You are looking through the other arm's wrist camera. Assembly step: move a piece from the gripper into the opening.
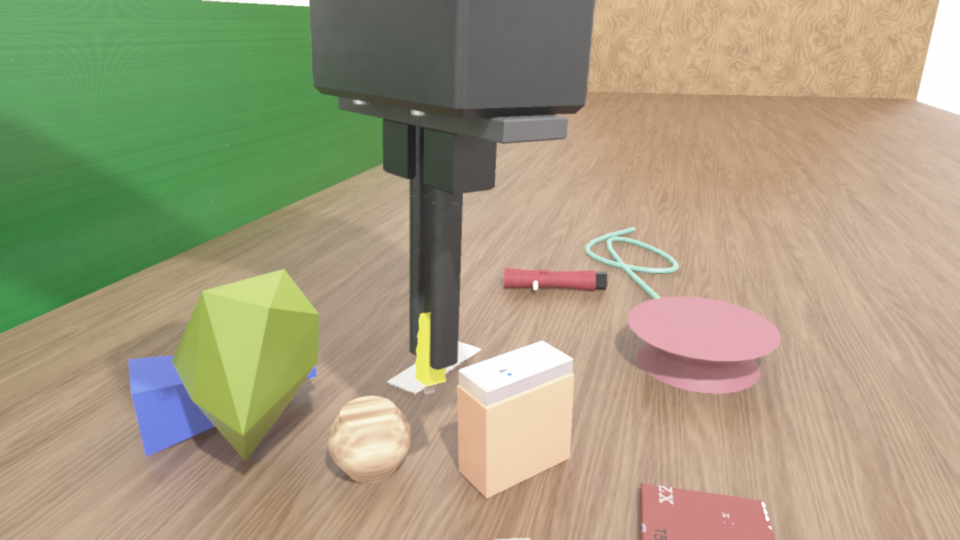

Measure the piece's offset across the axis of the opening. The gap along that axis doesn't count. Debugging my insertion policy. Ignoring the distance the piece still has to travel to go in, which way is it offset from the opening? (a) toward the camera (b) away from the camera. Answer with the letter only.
a
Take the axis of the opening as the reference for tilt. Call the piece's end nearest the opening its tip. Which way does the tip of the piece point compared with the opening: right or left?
Left
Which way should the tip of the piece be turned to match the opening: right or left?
Right
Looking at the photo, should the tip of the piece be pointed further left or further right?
It should be pointed further right.
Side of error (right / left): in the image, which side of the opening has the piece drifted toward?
Left
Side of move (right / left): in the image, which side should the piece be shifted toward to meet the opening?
Right
